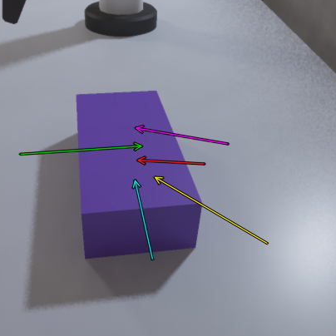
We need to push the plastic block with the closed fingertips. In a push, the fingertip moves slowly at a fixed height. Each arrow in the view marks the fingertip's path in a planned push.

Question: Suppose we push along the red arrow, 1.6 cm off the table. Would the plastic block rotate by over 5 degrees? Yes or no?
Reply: No
